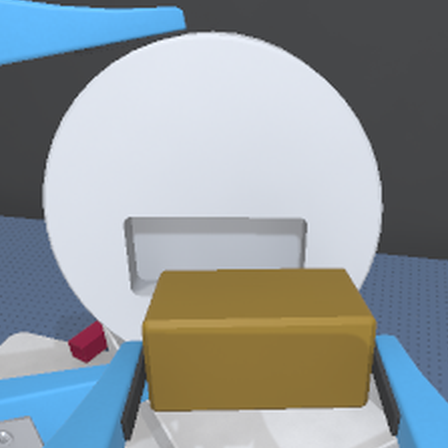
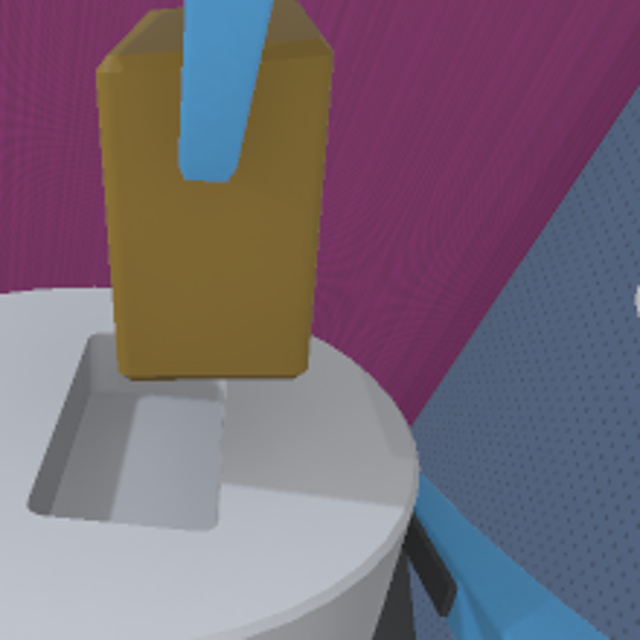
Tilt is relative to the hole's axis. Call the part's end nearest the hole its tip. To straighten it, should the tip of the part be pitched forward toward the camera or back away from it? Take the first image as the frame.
The tip should be pitched forward toward the camera.
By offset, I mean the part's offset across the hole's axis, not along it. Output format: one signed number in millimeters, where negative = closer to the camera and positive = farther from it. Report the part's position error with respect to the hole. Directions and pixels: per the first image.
7
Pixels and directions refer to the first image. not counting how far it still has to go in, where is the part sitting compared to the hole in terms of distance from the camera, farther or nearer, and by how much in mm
farther, 7 mm
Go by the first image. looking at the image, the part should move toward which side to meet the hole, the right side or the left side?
the left side
